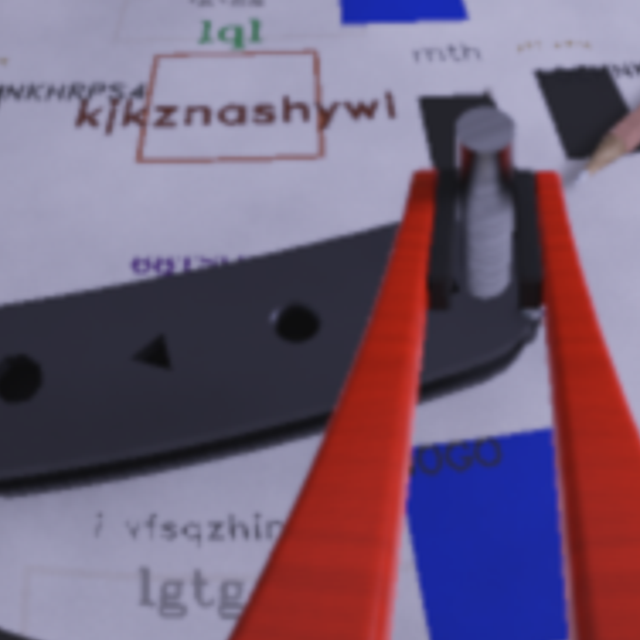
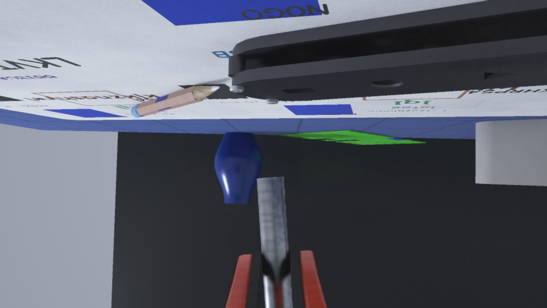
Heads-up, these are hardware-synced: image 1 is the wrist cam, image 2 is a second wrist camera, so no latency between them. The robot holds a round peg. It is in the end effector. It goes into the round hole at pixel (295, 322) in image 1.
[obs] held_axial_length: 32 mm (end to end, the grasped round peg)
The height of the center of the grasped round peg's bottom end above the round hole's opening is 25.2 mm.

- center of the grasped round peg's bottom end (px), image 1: (484, 276)
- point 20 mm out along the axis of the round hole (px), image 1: (286, 253)
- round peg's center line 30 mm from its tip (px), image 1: (486, 139)
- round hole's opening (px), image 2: (386, 84)
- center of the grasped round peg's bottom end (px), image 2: (270, 178)
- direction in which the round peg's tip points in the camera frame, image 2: [-0.07, -0.99, 0.11]
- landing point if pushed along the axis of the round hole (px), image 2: (272, 78)
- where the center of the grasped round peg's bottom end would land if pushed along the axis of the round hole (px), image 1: (469, 361)

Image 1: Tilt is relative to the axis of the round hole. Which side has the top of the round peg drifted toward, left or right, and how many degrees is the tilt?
Left, 6°

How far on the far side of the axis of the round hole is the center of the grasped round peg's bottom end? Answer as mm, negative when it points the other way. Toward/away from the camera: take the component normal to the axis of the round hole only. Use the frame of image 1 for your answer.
-7.0

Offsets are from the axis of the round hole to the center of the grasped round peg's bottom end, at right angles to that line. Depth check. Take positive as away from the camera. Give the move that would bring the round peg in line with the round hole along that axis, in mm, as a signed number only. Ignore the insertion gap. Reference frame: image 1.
+7.0

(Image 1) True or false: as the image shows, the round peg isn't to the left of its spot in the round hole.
True

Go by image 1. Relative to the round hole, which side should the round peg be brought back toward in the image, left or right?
Left

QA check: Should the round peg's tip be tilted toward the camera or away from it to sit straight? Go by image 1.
The tip should be tilted 3° toward the camera.
